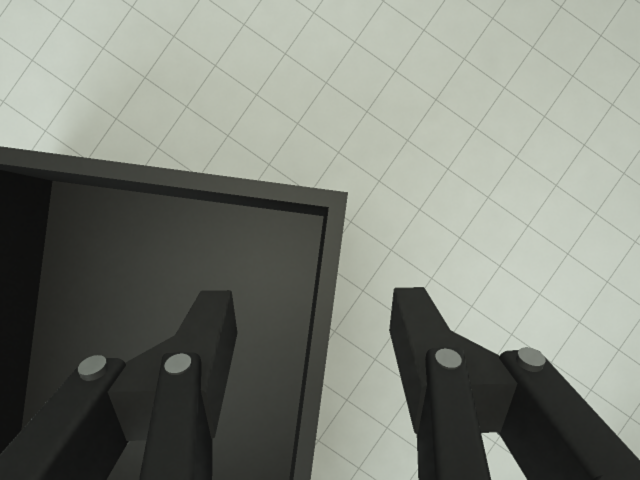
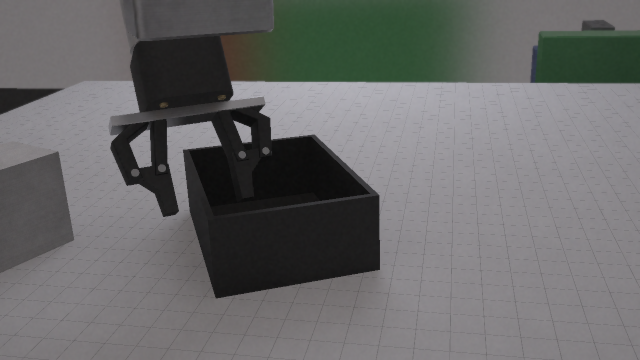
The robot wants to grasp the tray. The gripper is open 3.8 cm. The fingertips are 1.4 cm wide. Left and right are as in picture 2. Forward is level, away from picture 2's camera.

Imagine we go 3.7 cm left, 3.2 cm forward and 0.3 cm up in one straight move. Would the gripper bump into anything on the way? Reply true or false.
true
